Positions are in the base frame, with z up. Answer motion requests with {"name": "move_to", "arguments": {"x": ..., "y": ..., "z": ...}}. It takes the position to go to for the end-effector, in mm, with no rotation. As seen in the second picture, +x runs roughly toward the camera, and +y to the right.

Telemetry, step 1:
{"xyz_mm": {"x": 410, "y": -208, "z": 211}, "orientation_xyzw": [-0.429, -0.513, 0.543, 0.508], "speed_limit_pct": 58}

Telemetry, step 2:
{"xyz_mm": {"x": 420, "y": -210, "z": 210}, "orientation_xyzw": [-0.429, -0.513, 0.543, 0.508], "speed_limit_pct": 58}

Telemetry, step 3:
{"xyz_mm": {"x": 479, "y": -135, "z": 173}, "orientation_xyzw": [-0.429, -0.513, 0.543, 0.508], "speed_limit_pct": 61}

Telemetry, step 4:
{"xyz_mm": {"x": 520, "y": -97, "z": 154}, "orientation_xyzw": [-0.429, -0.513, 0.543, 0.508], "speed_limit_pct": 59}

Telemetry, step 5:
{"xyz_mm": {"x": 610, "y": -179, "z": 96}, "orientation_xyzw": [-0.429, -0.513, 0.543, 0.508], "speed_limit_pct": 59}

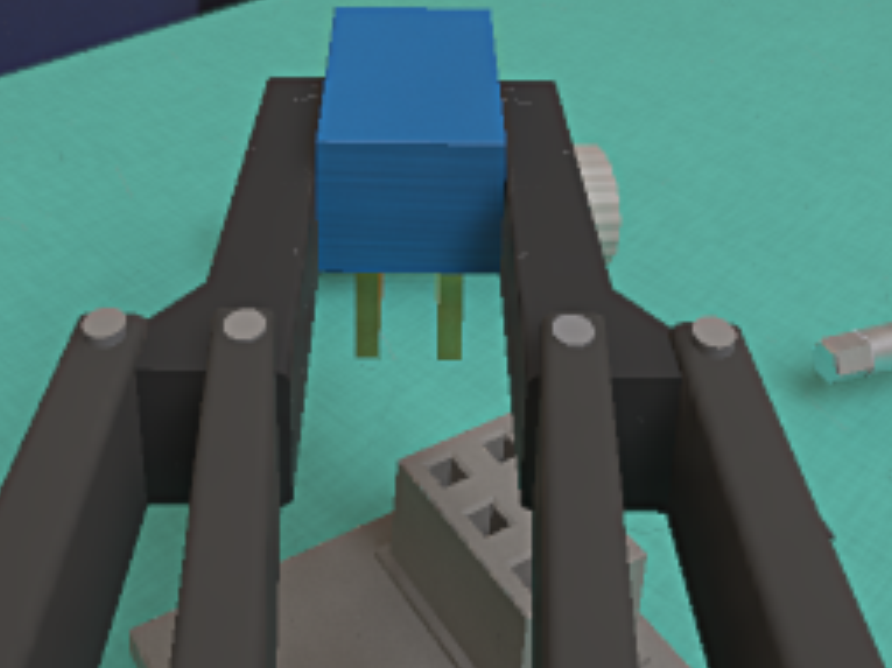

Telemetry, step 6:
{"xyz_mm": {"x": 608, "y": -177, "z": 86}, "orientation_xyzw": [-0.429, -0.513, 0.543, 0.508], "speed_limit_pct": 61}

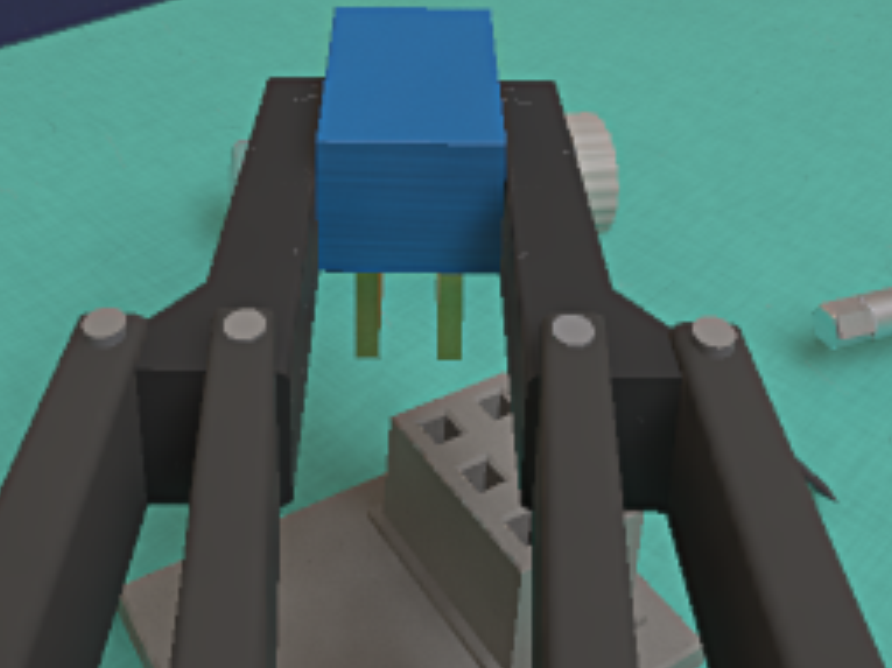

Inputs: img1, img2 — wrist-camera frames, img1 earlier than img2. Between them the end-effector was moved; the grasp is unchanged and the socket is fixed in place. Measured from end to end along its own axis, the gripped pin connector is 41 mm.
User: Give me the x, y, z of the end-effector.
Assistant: {"x": 608, "y": -177, "z": 86}
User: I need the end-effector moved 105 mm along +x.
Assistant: {"name": "move_to", "arguments": {"x": 713, "y": -177, "z": 86}}
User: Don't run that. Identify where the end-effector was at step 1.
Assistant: {"x": 410, "y": -208, "z": 211}
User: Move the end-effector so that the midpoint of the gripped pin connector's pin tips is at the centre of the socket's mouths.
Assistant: {"name": "move_to", "arguments": {"x": 603, "y": -158, "z": 54}}
